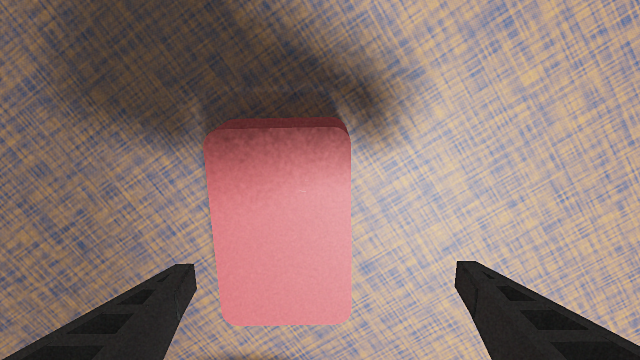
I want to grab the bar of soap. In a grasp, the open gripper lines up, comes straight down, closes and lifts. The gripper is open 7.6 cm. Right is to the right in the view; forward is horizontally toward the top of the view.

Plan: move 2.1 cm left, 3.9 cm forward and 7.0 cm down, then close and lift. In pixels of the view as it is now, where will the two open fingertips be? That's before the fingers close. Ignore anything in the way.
(188, 111) and (364, 108)

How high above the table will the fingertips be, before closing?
0.6 cm

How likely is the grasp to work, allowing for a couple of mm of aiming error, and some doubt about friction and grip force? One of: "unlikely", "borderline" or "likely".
unlikely

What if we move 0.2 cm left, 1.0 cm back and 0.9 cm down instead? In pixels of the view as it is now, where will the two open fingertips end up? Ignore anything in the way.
(199, 288) and (436, 286)

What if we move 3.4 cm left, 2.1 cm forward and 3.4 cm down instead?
(124, 173) and (335, 170)

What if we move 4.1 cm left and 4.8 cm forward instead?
(19, 111) and (313, 106)

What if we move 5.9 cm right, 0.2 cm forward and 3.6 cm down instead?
(379, 222) and (581, 220)

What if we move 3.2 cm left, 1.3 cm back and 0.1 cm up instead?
(92, 314) and (343, 311)

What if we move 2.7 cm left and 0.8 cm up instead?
(88, 290) and (364, 288)

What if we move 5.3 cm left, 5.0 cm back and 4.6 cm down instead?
(118, 320) and (290, 318)
